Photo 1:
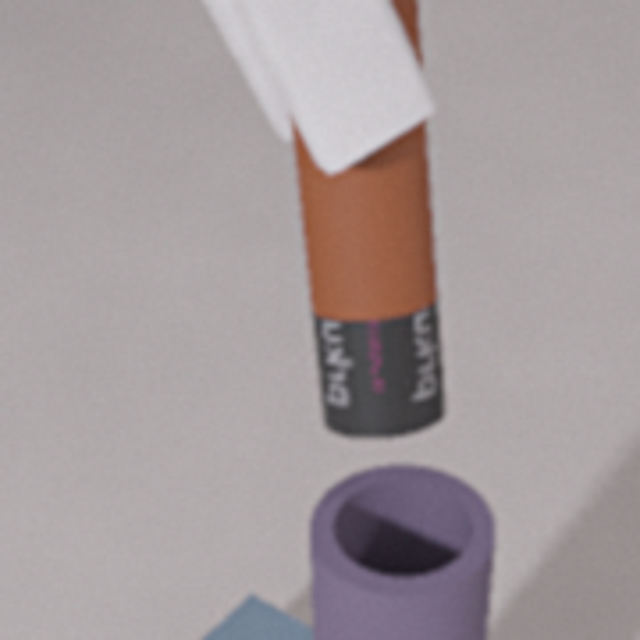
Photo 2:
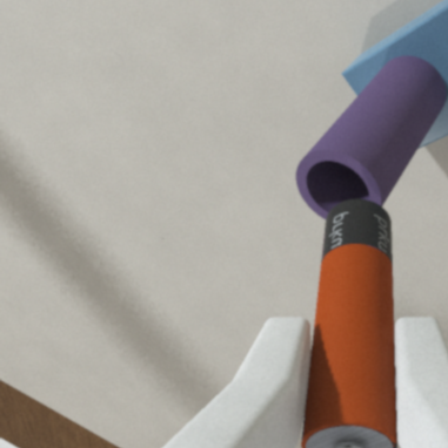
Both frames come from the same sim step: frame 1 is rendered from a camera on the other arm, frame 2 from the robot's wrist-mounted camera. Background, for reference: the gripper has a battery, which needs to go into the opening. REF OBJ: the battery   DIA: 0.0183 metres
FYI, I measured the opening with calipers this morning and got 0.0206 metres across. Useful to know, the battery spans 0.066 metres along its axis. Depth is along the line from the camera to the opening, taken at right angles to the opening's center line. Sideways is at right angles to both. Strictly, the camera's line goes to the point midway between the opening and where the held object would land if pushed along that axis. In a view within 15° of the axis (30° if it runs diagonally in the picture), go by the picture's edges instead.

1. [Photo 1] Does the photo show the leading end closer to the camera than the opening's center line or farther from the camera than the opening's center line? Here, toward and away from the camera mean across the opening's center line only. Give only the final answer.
farther
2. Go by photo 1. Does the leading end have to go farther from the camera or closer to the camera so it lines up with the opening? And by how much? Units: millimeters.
closer, 11 mm
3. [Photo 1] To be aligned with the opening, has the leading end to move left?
no
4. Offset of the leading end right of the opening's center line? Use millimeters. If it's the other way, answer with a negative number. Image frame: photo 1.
-3
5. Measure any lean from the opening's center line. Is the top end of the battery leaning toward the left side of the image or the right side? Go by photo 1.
Left side
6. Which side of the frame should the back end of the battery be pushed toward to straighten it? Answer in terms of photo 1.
Right
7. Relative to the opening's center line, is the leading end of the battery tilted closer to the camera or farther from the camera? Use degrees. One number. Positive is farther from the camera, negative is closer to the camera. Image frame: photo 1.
-21
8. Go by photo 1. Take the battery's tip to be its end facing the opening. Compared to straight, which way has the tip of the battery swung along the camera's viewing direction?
Toward the camera
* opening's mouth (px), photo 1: [402, 527]
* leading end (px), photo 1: [384, 419]
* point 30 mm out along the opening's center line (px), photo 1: [406, 367]
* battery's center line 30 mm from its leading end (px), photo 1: [367, 216]
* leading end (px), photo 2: [358, 223]
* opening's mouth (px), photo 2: [337, 190]
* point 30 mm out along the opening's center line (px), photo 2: [289, 255]
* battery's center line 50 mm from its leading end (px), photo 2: [352, 380]
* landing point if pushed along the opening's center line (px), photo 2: [373, 200]
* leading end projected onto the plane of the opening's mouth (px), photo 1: [384, 475]
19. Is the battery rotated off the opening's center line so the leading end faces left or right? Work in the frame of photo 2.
left
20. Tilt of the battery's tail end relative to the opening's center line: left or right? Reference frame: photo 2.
right
